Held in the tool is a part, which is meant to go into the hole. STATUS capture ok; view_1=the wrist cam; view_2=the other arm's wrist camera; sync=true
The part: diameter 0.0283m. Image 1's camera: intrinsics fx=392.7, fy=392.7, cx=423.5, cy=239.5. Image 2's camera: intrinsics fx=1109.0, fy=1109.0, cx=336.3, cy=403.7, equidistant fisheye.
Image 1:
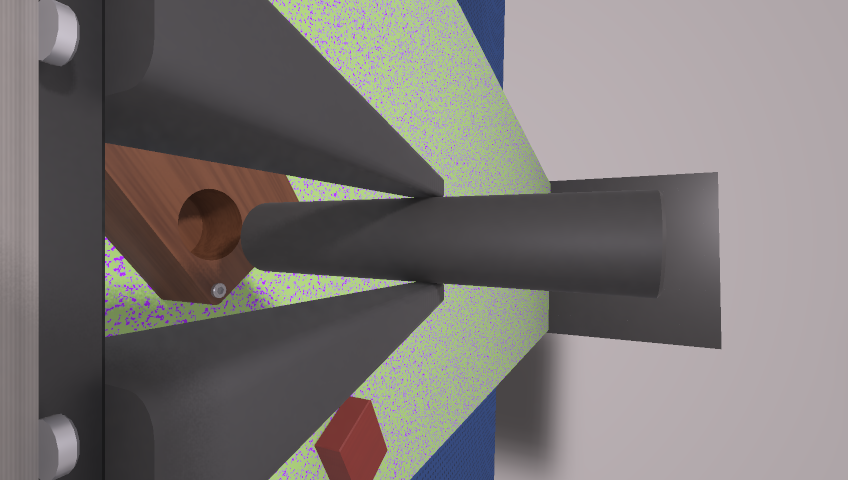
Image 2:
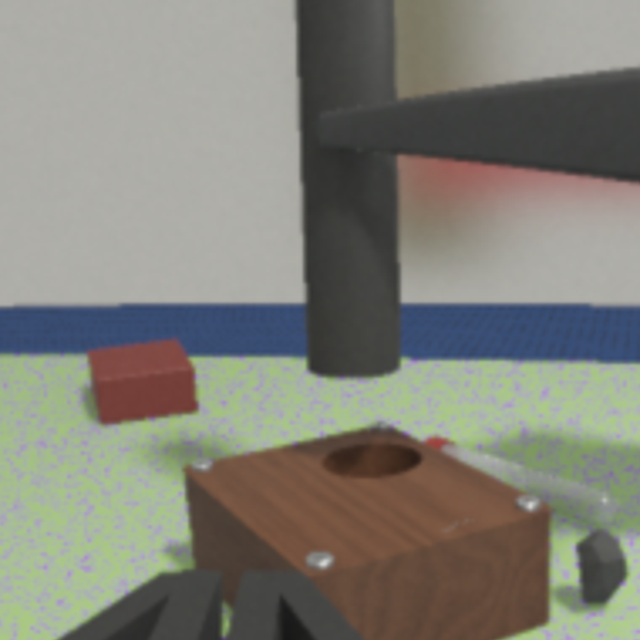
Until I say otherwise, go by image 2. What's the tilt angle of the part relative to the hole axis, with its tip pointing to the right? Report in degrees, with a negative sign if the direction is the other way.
-2

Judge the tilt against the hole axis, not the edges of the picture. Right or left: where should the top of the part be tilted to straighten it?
left

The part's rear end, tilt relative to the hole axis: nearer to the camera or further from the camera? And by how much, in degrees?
0°

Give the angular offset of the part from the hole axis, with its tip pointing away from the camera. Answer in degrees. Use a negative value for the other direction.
0

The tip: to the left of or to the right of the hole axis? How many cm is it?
Left, 0.38 cm

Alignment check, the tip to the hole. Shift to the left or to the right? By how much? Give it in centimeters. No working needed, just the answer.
Right, 0.38 cm

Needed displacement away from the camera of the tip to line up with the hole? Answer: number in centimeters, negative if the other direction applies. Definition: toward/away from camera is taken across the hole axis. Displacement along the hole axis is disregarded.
-0.62

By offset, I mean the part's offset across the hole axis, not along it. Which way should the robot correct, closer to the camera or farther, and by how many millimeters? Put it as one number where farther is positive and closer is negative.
-6.2 mm

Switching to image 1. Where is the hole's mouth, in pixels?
(212, 224)

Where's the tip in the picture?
(269, 237)

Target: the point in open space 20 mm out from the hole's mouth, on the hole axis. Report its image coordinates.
(246, 224)

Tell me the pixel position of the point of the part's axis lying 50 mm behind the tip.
(371, 239)

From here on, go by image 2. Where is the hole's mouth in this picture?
(372, 460)

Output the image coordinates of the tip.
(354, 367)

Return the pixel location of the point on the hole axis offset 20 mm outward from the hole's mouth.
(368, 396)

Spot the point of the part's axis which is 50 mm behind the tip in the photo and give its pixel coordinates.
(349, 200)

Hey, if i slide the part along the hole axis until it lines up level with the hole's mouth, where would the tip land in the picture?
(359, 453)

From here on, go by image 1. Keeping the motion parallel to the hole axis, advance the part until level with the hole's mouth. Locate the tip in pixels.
(222, 237)

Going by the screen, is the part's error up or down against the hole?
The error is down on the screen.

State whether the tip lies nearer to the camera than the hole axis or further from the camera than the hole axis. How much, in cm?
Further, 0.48 cm
